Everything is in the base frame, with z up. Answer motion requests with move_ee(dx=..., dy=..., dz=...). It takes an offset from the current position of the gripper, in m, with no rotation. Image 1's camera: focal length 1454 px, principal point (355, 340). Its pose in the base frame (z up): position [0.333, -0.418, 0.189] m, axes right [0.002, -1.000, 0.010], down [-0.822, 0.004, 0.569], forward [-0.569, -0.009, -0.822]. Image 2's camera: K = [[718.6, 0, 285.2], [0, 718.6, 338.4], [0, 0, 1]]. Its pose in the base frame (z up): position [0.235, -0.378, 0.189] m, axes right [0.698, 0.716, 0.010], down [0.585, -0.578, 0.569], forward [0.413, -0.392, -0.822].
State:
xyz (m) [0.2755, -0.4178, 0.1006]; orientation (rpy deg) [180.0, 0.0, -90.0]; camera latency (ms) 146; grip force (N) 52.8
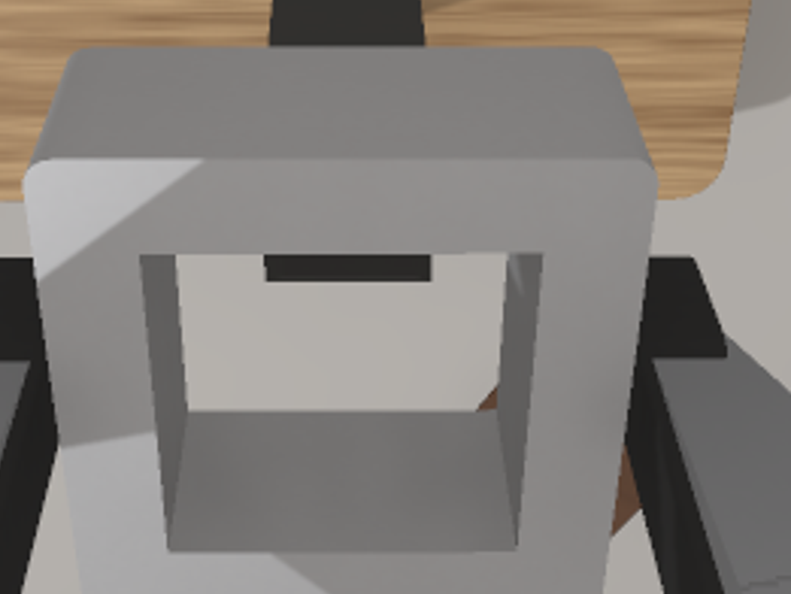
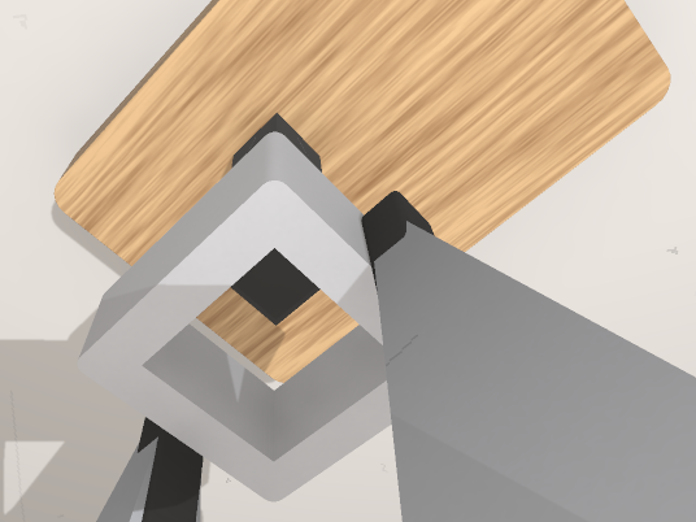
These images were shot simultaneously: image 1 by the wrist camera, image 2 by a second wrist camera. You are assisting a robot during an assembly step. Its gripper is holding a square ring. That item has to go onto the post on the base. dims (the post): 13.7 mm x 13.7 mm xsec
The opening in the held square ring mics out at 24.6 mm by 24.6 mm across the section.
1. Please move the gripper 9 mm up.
move_ee(dx=0.0000, dy=0.0000, dz=0.0090)
